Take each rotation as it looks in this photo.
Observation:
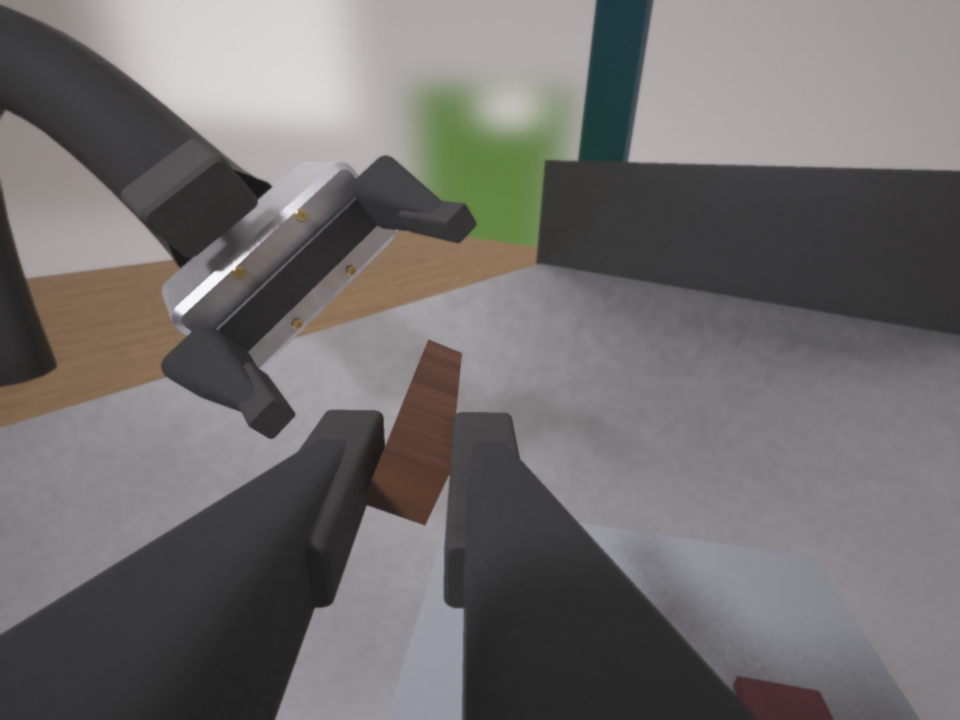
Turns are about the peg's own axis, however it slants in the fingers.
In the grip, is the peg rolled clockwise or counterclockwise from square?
Clockwise
